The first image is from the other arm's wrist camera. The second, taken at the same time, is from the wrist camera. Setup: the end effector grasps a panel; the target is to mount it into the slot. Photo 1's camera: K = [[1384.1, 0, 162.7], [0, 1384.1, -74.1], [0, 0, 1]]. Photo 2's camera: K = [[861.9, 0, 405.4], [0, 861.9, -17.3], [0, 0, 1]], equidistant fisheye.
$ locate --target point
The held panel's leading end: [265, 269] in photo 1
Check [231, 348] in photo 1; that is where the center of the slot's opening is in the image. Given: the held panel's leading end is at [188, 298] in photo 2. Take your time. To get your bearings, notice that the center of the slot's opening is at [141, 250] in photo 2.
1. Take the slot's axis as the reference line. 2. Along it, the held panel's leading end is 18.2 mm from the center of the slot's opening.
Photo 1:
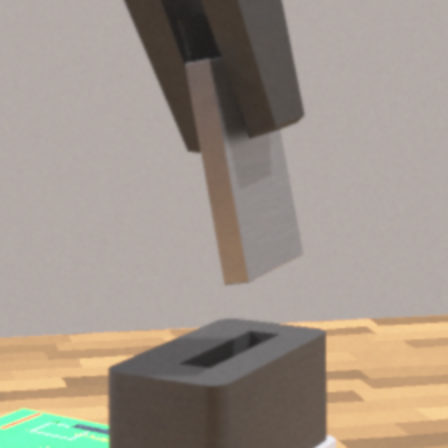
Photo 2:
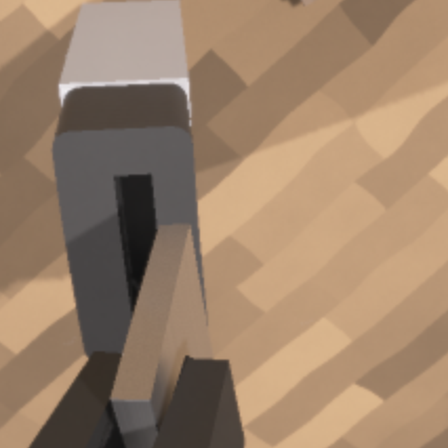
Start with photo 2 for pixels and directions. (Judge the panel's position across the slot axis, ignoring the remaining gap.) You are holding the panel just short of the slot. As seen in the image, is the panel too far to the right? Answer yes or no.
Yes
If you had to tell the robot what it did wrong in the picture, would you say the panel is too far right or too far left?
I'd say it's too far right.
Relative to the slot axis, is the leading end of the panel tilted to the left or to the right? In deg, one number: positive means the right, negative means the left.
10.4
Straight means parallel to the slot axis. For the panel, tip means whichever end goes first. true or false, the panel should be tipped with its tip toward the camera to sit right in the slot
false
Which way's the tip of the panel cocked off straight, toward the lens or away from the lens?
Toward
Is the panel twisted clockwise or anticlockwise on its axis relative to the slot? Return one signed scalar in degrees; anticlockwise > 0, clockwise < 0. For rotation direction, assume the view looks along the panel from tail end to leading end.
3.7
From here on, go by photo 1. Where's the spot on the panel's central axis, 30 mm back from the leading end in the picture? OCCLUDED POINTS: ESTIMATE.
[241, 134]
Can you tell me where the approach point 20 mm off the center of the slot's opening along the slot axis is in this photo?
[230, 257]
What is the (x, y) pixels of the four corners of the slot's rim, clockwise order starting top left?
[177, 364], [250, 330], [280, 334], [210, 368]
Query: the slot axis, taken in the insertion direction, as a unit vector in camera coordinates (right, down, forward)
[0.00, 1.00, -0.06]
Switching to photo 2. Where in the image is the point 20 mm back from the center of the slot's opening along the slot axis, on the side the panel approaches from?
[142, 305]
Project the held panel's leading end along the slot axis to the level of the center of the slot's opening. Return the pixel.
[182, 249]
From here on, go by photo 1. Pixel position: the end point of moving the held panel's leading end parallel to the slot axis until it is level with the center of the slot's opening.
[266, 353]
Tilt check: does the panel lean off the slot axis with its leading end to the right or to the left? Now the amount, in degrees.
right, 10.0°
